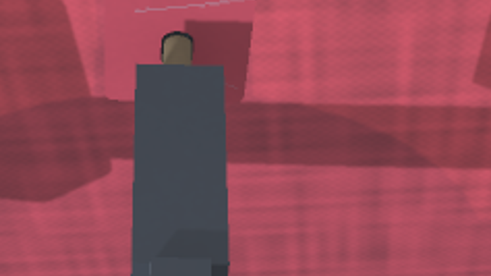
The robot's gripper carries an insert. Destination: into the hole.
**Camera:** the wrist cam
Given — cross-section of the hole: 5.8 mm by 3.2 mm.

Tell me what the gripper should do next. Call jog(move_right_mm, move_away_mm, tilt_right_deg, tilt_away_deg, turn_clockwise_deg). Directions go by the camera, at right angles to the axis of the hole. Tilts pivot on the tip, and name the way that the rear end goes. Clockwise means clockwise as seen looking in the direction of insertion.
jog(0.0, -0.1, 0, 0, 0)
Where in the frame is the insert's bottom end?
[177, 51]
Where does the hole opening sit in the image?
[177, 49]
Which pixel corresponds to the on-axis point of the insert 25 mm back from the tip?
[177, 272]
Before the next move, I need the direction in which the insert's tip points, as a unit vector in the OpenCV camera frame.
[0.00, -0.79, 0.62]
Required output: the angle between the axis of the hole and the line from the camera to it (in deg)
51°
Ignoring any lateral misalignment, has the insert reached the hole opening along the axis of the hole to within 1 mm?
yes
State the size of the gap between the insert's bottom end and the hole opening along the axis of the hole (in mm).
0 mm
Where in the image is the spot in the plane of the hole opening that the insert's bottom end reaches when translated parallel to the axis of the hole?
[177, 50]
